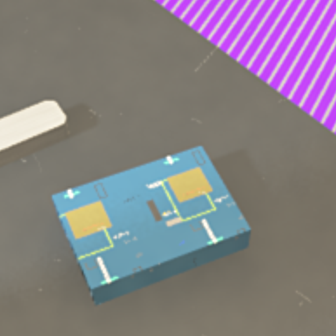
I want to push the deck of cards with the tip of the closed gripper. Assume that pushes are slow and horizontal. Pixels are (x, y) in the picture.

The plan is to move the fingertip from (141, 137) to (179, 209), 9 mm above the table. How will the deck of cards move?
It slides, and turns clockwise by about 30° (seen from above).
